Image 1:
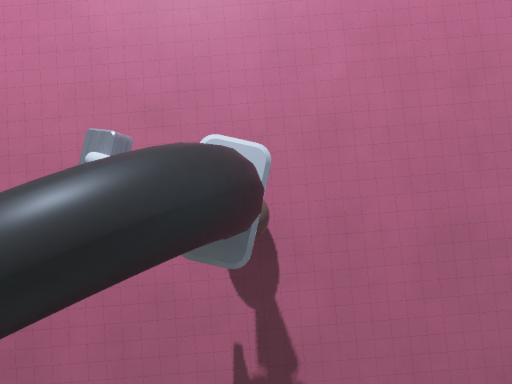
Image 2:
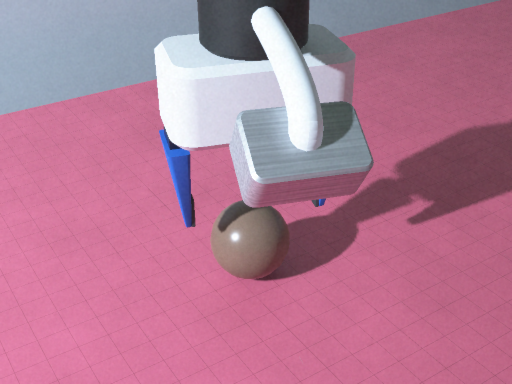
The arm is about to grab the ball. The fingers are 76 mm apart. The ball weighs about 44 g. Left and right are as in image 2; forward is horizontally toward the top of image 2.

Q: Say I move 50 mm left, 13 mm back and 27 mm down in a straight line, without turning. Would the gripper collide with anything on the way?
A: Yes.
